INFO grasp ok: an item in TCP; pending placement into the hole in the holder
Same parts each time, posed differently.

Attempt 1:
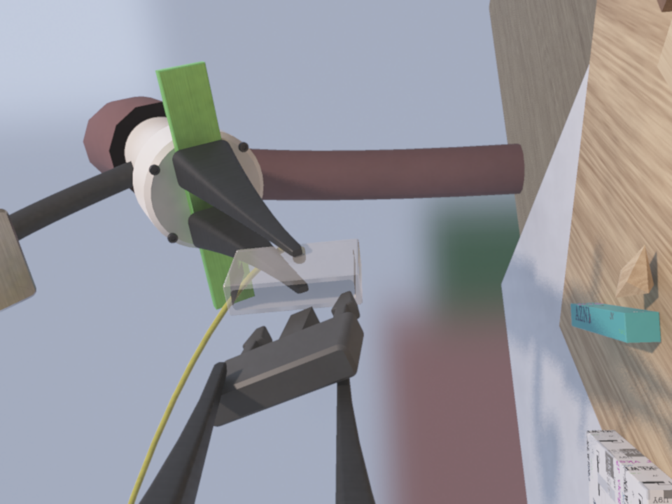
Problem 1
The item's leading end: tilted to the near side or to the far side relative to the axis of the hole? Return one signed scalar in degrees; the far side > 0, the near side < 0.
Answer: 9.4
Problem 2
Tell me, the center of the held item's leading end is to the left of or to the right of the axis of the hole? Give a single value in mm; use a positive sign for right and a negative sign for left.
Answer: 5
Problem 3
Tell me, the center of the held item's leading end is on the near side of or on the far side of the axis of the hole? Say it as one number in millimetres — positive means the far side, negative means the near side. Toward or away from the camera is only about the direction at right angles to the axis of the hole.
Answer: 6
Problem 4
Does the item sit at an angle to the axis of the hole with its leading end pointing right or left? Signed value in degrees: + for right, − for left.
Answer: 6.9
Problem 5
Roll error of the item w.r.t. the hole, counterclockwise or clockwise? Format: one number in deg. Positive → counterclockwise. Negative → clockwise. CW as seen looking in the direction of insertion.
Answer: 19.5
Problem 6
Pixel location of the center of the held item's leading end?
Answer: (305, 318)
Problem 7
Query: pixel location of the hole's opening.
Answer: (292, 295)
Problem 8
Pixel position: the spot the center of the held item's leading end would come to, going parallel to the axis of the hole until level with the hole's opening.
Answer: (306, 312)
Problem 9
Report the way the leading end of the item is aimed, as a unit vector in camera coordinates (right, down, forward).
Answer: [0.12, -0.27, 0.95]
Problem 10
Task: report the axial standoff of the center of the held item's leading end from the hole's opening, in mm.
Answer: 3

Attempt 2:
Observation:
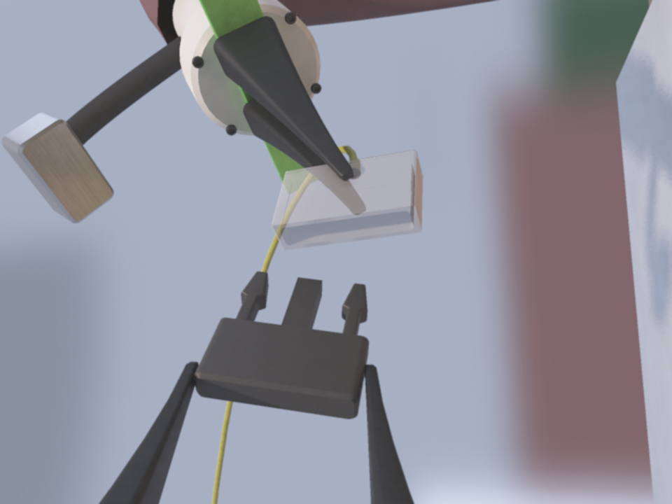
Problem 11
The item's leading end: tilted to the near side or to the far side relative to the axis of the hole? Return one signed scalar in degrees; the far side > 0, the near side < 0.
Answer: 9.8
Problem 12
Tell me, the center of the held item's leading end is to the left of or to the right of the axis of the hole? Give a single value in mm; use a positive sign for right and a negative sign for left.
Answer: -7
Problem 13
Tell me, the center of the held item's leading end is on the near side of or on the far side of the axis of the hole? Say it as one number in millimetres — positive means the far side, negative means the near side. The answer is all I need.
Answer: 19
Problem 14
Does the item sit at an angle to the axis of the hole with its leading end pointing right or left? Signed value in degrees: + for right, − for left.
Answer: 4.4
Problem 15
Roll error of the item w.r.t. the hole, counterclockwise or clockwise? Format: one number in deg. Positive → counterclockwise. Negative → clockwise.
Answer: -16.7
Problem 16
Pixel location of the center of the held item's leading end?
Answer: (310, 285)
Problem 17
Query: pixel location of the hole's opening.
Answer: (345, 229)
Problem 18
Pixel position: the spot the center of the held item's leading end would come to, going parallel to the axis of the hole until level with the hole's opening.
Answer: (313, 267)
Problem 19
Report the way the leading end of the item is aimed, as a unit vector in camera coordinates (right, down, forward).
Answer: [0.16, -0.58, 0.80]
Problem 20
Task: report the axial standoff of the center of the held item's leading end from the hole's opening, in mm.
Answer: 7

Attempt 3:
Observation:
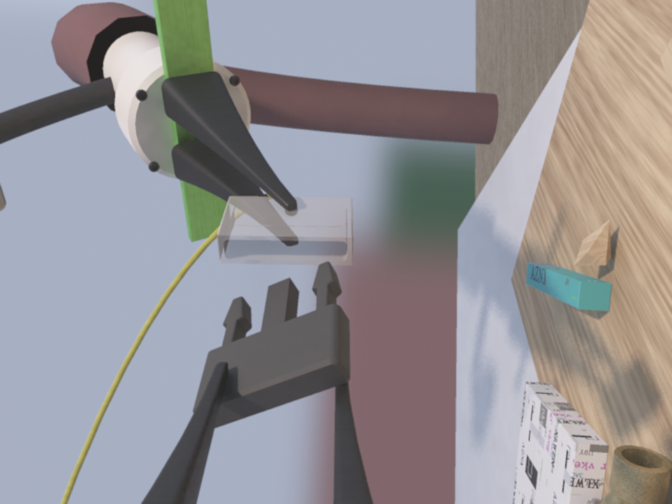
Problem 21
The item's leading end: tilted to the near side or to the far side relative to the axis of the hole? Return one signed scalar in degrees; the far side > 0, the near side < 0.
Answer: 0.0
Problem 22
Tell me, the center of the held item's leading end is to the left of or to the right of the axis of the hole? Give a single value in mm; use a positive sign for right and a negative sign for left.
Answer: 1
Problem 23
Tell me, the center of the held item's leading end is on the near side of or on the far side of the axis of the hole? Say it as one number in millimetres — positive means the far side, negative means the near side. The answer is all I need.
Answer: 6
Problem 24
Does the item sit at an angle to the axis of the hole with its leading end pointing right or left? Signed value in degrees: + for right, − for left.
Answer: 0.0
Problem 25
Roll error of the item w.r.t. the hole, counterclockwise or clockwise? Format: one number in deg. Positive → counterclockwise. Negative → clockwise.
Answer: 27.2
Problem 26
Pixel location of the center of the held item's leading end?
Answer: (284, 287)
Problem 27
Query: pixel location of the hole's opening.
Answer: (285, 250)
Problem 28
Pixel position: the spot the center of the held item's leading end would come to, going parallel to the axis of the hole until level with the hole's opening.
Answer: (287, 265)
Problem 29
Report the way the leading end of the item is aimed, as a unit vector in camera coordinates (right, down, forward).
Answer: [0.01, -0.55, 0.83]
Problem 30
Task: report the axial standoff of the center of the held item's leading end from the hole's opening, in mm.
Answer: 12
